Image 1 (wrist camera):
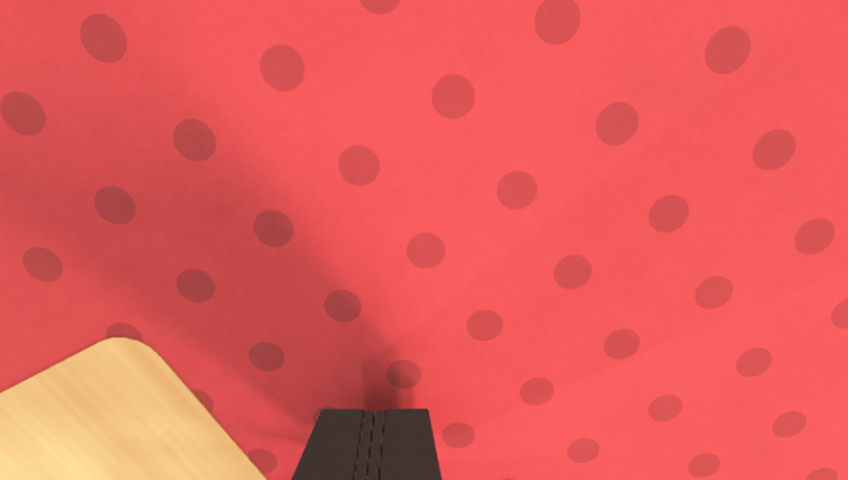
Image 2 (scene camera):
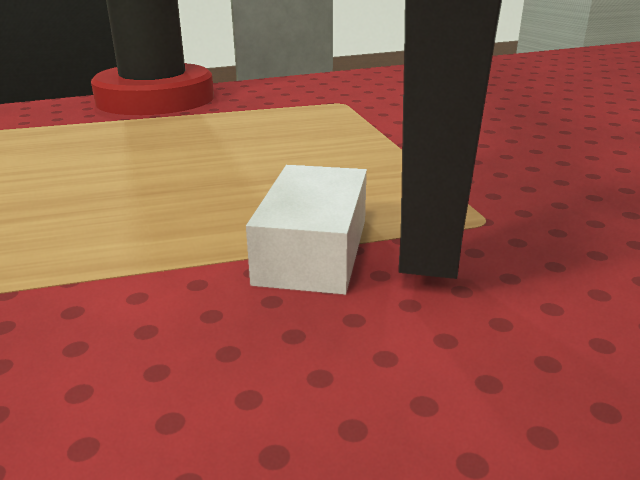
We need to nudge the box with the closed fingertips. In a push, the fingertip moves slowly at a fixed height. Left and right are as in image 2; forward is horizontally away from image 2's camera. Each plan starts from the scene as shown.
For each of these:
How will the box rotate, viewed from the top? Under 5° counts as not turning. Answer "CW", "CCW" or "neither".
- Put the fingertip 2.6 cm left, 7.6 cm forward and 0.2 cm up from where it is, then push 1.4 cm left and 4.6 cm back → neither
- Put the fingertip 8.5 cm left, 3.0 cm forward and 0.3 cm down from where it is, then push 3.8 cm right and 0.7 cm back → neither
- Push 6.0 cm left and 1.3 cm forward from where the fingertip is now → CW
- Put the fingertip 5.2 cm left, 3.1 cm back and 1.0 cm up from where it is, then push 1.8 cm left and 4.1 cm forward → CW
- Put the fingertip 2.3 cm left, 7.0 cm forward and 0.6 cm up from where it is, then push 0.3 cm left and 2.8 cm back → CW
